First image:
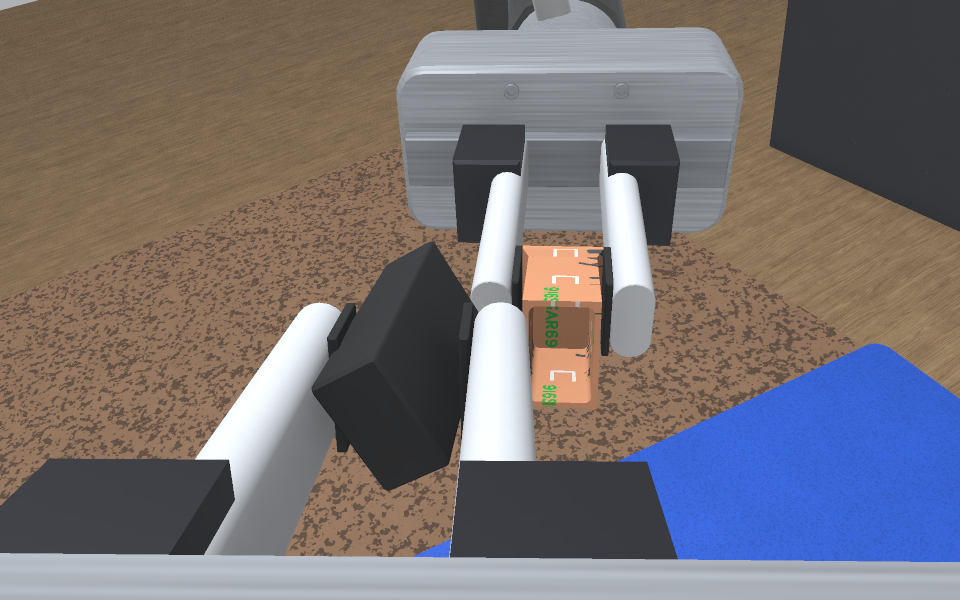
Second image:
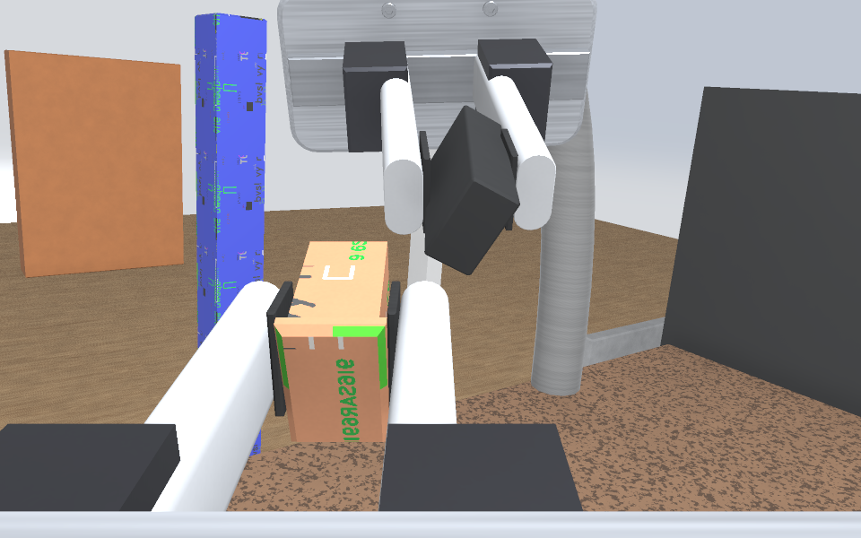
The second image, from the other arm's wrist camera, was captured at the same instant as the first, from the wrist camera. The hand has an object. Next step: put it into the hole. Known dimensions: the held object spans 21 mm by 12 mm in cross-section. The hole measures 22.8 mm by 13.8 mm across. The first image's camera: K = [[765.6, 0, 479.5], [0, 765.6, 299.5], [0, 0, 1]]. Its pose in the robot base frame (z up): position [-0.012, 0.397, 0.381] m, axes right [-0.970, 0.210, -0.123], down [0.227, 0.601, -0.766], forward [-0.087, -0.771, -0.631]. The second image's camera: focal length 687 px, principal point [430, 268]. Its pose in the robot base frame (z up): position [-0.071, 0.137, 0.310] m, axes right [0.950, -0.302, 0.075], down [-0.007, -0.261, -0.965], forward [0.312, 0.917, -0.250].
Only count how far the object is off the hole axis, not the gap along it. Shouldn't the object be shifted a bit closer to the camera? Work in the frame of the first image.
No
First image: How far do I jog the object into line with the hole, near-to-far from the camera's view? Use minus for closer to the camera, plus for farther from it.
+9.4 mm
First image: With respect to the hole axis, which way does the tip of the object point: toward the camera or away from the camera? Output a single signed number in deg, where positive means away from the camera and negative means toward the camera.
-2
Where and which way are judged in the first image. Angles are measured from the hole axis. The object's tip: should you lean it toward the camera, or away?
away
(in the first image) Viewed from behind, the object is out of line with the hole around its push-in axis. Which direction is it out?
Counterclockwise
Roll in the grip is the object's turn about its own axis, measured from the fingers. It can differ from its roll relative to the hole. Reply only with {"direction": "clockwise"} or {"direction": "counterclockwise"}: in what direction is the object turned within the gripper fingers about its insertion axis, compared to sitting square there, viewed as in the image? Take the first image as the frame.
{"direction": "counterclockwise"}
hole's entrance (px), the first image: [560, 355]
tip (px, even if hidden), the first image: [435, 293]
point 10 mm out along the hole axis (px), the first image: [560, 378]
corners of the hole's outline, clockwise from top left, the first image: [528, 306], [595, 307], [591, 403], [527, 401]
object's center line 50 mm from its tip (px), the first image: [380, 427]
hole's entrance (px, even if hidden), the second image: [352, 291]
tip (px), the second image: [471, 229]
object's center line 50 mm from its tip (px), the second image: [463, 146]
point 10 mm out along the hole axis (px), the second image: [356, 267]
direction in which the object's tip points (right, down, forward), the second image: [-0.01, 0.51, -0.86]
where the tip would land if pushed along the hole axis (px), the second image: [471, 234]
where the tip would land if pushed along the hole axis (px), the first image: [437, 290]
